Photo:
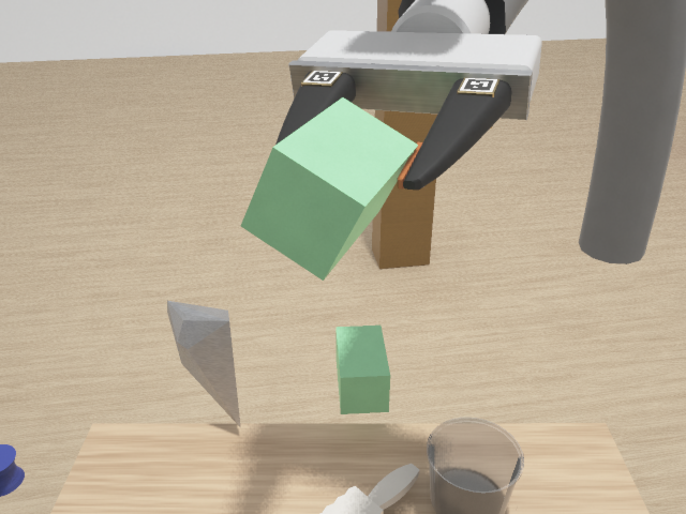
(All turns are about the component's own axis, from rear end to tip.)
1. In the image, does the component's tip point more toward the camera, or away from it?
toward
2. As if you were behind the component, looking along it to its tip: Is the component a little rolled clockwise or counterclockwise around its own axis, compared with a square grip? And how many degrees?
counterclockwise, 28.2°
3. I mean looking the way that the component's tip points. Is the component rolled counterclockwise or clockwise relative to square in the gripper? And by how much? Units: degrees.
counterclockwise, 28.2°
